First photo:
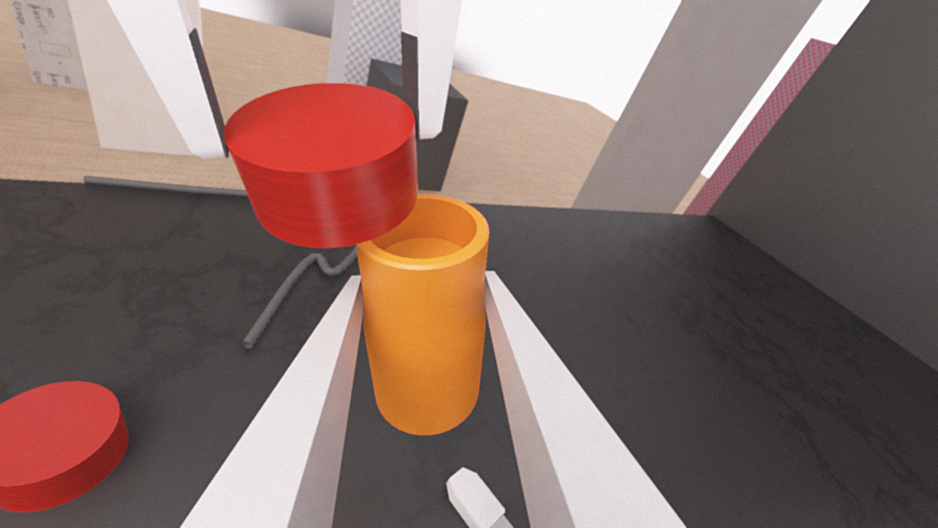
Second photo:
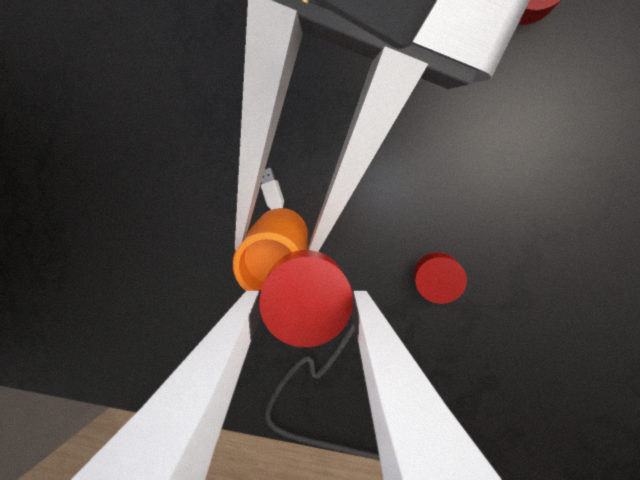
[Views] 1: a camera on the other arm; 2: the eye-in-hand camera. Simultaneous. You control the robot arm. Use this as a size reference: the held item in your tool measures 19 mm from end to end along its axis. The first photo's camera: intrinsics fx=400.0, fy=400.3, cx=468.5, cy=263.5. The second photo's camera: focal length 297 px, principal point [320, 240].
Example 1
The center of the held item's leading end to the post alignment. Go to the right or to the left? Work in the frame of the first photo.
Right
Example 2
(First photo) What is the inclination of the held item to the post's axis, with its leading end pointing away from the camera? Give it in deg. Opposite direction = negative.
8
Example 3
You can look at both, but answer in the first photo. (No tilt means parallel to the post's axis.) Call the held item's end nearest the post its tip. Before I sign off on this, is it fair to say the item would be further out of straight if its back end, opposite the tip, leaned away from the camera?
No
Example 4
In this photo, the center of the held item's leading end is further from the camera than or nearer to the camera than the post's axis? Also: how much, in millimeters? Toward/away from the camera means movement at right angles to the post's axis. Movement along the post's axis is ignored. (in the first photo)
5 mm further
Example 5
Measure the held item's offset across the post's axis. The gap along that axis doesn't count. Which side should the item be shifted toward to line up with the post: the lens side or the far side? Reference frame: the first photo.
the lens side
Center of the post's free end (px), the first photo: [422, 225]
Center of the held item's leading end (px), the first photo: [339, 194]
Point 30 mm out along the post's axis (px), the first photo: [418, 107]
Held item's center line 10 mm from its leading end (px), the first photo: [331, 158]
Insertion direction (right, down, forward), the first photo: [-0.05, 0.78, 0.62]
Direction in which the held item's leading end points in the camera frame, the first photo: [-0.06, 0.69, 0.73]
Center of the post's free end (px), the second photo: [268, 267]
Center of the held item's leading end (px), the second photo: [305, 289]
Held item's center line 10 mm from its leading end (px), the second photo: [306, 296]
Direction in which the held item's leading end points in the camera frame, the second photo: [-0.08, -0.12, 0.99]
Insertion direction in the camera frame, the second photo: [-0.03, -0.25, 0.97]
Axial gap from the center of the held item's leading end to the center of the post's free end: 8 mm
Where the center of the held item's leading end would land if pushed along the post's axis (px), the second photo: [305, 282]
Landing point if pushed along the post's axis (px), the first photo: [344, 222]
